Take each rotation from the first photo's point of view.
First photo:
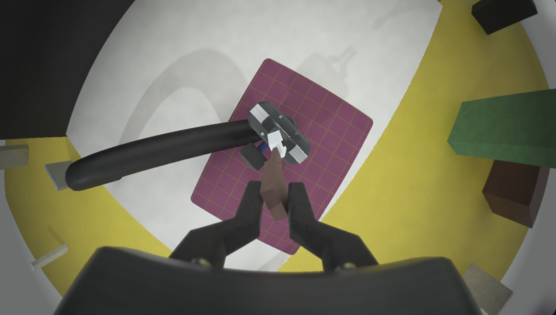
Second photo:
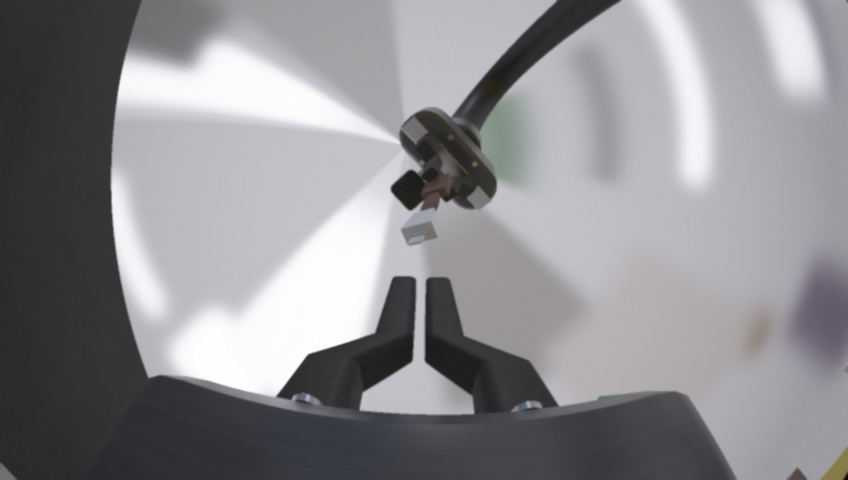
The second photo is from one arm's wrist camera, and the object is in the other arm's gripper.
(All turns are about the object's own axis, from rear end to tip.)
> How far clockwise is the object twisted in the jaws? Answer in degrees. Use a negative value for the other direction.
-23
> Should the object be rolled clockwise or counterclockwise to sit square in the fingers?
Clockwise
